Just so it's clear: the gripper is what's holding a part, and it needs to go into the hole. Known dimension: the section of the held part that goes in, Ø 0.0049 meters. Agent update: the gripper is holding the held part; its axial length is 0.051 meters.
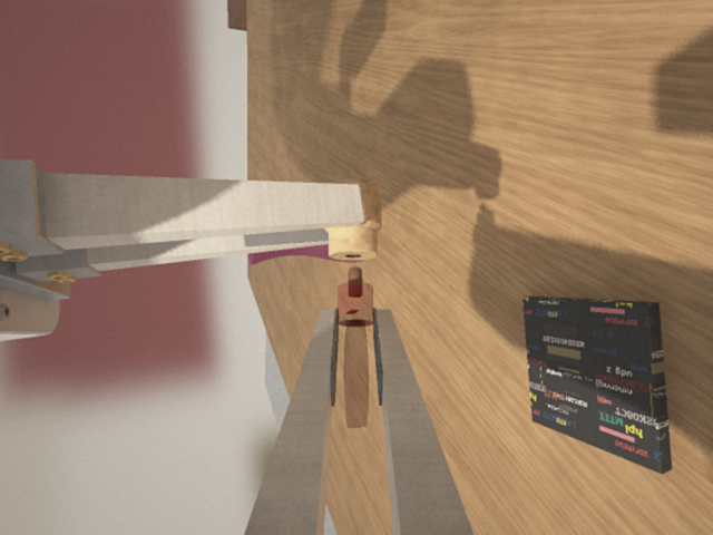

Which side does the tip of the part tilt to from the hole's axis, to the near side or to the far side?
Far side
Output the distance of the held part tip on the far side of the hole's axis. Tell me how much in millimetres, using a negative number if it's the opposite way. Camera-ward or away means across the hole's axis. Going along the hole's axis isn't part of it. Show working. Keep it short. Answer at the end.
Tip at (355, 268), hole at (353, 256)
Gap along the axis ≈ 2.9 mm
Pushed straight in, it lands at (355, 260)
Its miss has a component of 4.7 px to the far side
Scale that way ≈ 0.56 px/mm
Offset = 4.7 / 0.56 = 8.4 mm
Final answer: 8.4
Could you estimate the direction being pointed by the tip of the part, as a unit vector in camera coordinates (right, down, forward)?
[-0.01, -0.94, 0.35]
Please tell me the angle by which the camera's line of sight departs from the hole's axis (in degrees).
79
